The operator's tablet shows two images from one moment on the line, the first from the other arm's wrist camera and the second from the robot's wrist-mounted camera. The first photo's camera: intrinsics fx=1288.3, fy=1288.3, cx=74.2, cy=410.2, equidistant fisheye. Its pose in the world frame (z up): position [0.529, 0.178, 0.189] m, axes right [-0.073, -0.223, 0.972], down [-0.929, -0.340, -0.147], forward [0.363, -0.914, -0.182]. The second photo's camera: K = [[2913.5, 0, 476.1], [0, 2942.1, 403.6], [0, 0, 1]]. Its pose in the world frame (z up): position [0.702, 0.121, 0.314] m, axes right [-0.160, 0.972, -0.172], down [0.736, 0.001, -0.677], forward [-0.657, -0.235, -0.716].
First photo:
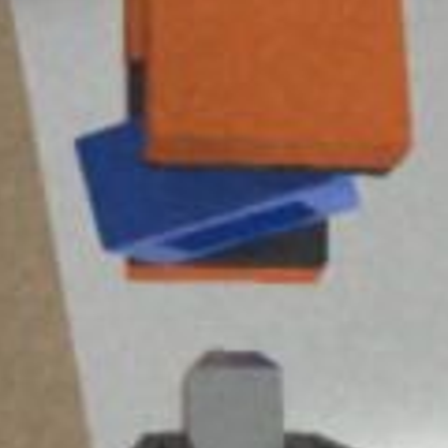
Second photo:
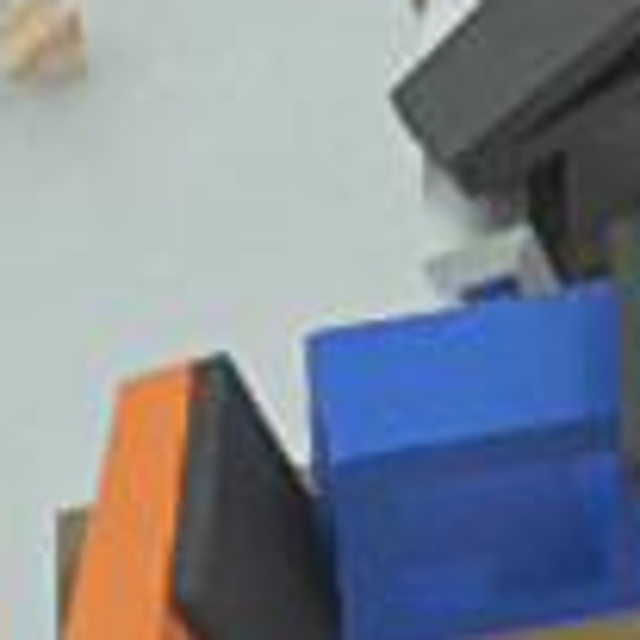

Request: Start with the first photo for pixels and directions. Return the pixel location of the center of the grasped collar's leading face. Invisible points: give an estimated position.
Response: [240, 228]
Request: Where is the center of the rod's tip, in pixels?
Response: [229, 355]
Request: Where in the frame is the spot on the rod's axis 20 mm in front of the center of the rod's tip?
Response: [221, 134]
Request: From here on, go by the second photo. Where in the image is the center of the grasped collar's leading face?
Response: [469, 409]
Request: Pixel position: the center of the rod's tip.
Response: [496, 303]
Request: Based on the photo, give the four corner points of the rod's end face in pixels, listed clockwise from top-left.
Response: [455, 290], [513, 271], [536, 316], [479, 335]
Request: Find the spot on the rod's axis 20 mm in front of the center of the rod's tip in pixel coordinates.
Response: [499, 511]
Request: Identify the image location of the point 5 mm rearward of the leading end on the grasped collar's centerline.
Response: [486, 472]
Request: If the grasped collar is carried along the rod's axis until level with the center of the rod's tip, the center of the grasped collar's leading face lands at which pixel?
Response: [469, 292]
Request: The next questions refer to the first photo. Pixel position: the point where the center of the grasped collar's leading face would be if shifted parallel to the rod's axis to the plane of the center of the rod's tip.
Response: [244, 358]
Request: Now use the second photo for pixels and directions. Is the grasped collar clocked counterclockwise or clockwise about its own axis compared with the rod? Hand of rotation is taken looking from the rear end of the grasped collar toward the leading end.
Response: Clockwise
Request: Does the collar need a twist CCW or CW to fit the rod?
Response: It needs a 21° twist CCW.
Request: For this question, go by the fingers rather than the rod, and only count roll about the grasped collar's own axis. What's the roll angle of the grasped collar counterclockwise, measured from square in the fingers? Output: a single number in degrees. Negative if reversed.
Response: -22
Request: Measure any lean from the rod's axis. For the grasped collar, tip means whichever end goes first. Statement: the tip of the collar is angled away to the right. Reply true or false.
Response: false
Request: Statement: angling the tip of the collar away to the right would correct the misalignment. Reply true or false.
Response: true
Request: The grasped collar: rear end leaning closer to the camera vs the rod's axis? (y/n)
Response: No
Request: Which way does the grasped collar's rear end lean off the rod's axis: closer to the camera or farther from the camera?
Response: Farther
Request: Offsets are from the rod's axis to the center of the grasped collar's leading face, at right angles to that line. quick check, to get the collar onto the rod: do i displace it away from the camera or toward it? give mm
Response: away from the camera, 0.9 mm
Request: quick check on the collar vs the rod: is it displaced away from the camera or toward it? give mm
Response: toward the camera, 0.9 mm
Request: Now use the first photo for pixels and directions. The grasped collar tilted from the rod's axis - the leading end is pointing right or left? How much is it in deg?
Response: Right, 13°
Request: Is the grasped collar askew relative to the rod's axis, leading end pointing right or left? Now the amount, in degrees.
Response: Right, 13°
